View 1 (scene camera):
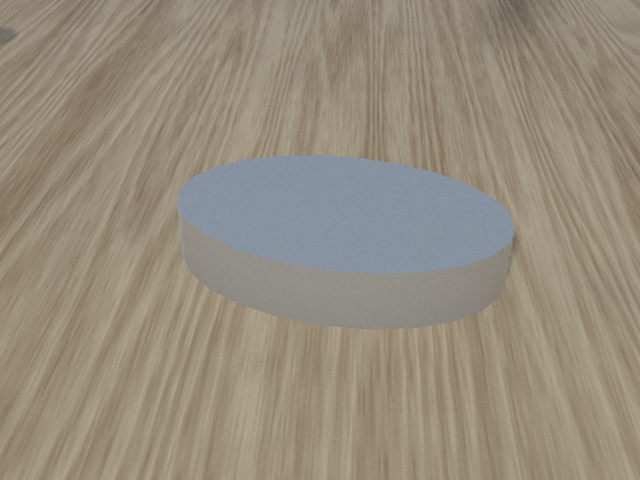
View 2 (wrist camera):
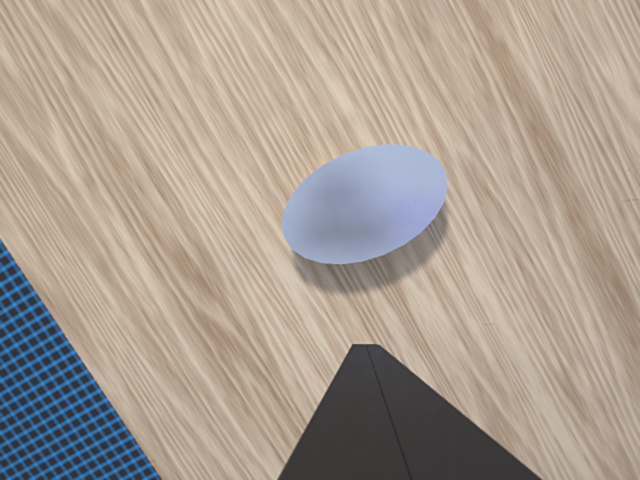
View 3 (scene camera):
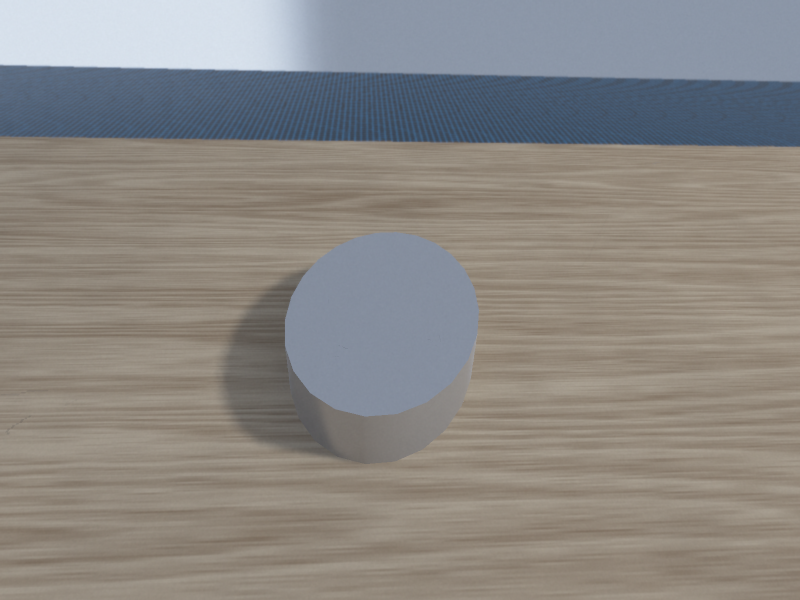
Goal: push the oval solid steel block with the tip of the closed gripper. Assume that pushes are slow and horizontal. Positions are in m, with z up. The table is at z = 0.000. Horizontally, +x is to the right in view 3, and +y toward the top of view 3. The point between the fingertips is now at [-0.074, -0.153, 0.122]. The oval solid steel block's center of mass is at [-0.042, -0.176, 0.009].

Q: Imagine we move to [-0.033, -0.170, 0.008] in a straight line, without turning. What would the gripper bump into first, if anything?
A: The oval solid steel block
